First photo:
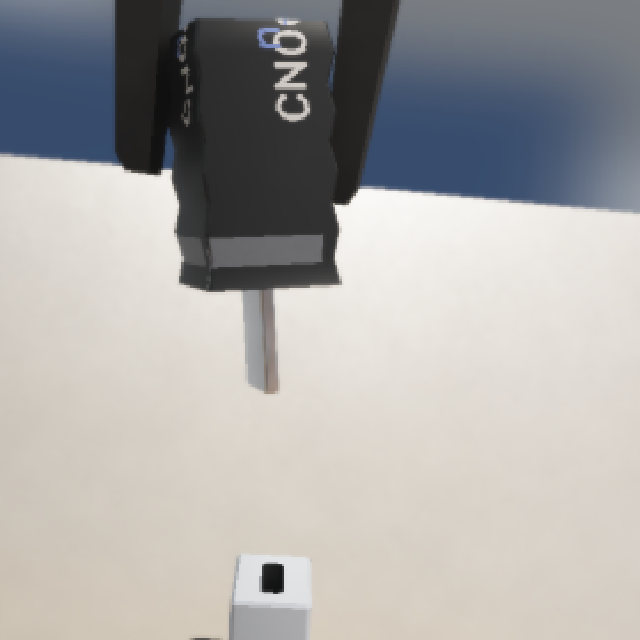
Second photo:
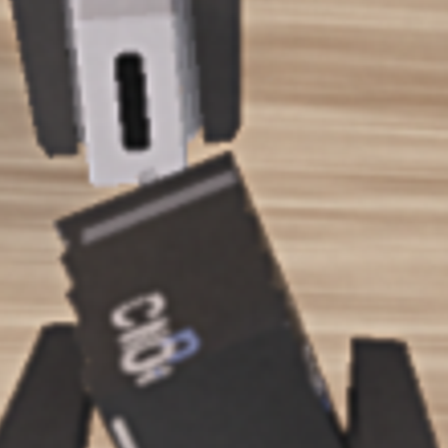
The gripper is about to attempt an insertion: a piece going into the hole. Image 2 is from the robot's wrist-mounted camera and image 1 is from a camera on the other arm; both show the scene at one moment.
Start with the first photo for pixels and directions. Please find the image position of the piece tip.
(262, 388)

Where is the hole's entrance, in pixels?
(272, 577)

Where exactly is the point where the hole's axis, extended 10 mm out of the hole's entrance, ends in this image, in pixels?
(277, 494)

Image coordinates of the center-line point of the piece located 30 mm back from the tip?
(247, 96)

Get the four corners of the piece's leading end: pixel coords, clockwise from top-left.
(247, 383), (259, 382), (279, 392), (265, 393)

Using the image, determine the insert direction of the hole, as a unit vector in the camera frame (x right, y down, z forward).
[-0.08, 0.94, 0.32]

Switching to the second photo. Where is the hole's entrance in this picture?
(132, 102)

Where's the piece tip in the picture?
(163, 211)

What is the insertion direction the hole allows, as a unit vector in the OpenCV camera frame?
[-0.13, -0.35, 0.93]

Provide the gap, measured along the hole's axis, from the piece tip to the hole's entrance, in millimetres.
21.5 mm

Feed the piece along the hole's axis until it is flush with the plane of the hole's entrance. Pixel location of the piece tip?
(160, 117)

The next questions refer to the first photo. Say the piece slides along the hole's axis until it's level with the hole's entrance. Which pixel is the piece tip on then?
(253, 571)

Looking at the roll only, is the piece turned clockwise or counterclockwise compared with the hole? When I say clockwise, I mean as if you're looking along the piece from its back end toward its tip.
counterclockwise

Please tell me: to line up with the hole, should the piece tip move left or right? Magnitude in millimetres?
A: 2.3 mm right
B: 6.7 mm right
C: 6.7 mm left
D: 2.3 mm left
A

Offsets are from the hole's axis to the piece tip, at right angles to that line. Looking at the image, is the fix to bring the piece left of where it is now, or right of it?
The fix is to bring it right.

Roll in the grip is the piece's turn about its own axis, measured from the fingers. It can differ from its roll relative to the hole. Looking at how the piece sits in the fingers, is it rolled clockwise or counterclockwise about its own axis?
counterclockwise

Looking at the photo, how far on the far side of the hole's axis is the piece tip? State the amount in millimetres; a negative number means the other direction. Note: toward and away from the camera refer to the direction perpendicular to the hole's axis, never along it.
1.6

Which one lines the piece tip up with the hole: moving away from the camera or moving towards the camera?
towards

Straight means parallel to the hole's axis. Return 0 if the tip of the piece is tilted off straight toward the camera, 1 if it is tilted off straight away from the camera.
0

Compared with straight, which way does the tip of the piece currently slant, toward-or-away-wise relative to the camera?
Toward the camera

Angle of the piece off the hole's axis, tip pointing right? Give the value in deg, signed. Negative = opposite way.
6

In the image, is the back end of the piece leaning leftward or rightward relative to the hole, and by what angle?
Leftward, 6°

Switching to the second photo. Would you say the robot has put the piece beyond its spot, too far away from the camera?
Yes

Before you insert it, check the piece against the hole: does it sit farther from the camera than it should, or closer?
Farther

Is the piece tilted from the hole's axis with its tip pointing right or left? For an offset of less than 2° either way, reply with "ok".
left
